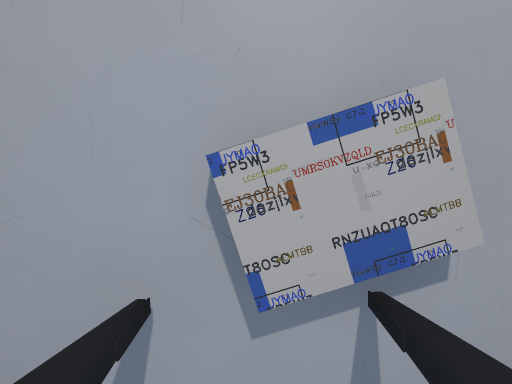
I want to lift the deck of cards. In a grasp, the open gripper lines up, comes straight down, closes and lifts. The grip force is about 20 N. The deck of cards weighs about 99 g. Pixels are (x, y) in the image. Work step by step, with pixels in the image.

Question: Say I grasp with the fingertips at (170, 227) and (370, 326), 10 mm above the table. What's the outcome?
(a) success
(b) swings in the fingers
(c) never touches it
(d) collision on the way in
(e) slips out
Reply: Way in: clear.
The fingers overlap it by 10 mm from their tips.
They meet a corner or a slope.
That's too steep for friction to hold.
Answer: e
